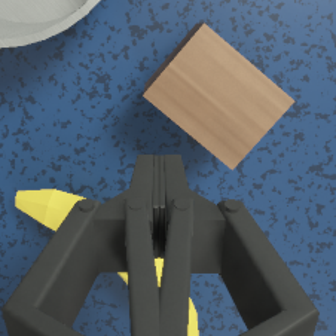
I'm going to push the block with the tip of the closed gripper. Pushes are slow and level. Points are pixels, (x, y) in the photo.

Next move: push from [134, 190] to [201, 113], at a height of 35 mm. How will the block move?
It slides along with almost no turn.
